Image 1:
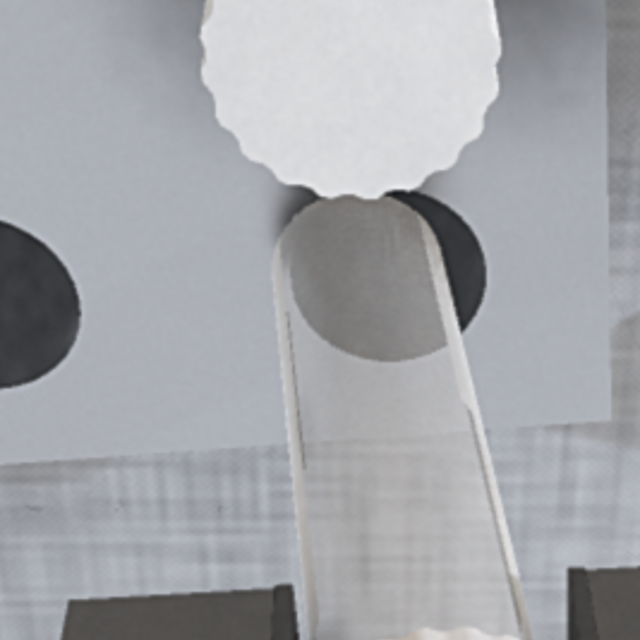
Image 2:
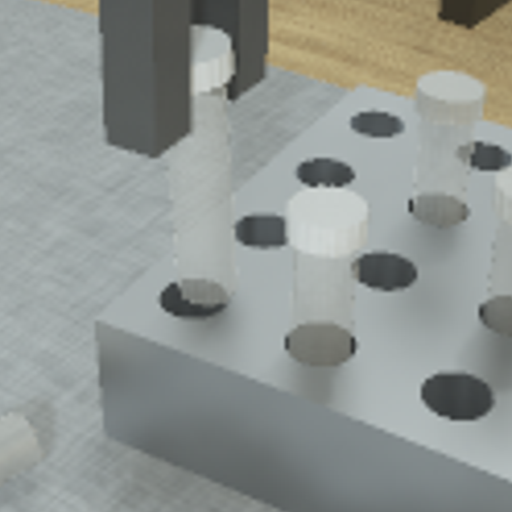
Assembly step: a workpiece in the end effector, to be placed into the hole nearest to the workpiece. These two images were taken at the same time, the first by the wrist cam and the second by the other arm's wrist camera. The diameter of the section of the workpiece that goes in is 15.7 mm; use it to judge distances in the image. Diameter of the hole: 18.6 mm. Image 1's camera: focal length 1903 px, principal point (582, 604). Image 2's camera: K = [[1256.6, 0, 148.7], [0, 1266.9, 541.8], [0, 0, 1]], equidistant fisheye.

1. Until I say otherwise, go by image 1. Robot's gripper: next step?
Tilt the workpiece's tail end 4 deg left, pivoting on its tip. Shift the workpiece 3 mm right and 3 mm away from the camera. Then slide it straight in.
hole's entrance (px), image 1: (389, 277)
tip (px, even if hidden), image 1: (356, 264)
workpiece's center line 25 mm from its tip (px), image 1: (381, 408)
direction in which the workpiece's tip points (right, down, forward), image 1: [-0.17, -0.62, 0.77]
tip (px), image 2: (208, 289)
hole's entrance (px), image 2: (193, 298)
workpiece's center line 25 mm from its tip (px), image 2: (202, 213)
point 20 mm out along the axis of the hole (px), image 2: (192, 235)
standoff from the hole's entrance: 2 mm
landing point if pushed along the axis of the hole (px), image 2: (208, 296)
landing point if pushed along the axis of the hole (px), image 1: (356, 252)
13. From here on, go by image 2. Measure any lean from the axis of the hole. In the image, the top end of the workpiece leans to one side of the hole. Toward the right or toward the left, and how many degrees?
Toward the left, 2°
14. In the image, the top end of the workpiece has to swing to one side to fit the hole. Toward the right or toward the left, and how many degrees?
Toward the right, 2°
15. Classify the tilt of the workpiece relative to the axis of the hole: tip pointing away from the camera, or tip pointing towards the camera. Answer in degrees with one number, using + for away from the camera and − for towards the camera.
3
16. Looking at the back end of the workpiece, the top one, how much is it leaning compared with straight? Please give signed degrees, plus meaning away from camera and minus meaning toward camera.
-3°
